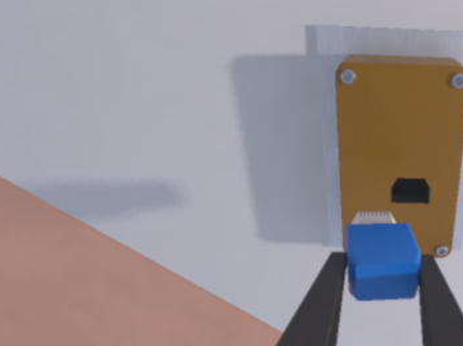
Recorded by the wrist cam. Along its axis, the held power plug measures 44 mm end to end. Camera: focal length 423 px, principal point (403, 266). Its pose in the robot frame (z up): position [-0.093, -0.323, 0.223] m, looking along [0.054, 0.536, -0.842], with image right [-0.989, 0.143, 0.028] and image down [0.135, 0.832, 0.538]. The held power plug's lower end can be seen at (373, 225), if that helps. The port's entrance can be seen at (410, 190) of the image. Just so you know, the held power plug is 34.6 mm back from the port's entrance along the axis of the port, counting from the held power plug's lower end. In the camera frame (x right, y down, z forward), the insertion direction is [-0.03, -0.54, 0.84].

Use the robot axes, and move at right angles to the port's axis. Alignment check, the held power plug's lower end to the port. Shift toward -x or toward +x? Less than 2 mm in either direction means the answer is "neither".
-x
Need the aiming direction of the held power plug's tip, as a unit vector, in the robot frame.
[0.13, 0.02, -0.99]
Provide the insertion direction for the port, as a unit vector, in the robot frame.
[0.00, 0.00, -1.00]
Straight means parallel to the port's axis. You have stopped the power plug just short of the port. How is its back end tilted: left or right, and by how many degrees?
Right, 7°
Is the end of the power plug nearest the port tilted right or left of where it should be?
left
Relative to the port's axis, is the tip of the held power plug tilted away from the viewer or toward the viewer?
away
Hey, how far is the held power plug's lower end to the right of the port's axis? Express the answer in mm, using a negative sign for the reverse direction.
-16.7
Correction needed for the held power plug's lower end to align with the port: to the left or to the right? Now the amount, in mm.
16.7 mm right
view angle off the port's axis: 23°
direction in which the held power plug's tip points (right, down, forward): [-0.16, -0.50, 0.85]
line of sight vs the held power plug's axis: 25°
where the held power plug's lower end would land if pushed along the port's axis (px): (375, 192)
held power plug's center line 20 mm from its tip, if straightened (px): (371, 250)
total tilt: 8°
